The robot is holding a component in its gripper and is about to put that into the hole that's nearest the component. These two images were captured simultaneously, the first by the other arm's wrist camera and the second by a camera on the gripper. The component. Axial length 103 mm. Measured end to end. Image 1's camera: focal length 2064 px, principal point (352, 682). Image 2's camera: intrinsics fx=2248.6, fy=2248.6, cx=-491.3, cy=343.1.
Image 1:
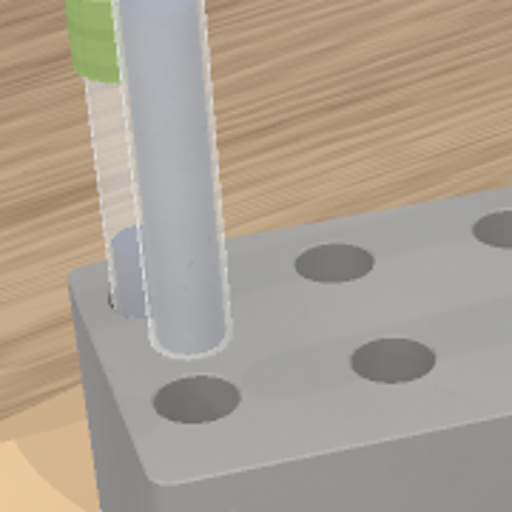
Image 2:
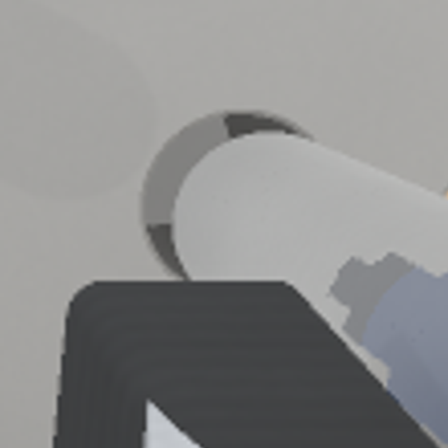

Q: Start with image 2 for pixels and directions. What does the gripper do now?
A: It's lined up and straight, so slide it straight in.
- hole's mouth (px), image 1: (196, 397)
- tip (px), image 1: (191, 342)
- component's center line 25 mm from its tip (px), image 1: (177, 202)
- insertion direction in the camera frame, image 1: [0.03, 0.75, 0.66]
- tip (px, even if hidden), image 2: (263, 220)
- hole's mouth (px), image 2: (238, 205)
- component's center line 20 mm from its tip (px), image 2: (320, 258)
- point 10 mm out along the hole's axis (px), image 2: (262, 220)
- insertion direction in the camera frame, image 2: [0.14, -0.17, 0.98]
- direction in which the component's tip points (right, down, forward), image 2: [0.14, -0.17, 0.97]
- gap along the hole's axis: 11 mm
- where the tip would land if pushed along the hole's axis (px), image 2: (237, 204)
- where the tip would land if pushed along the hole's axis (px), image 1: (197, 397)
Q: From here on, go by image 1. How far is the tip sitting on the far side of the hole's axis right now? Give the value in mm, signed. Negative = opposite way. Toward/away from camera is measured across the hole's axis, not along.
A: 0
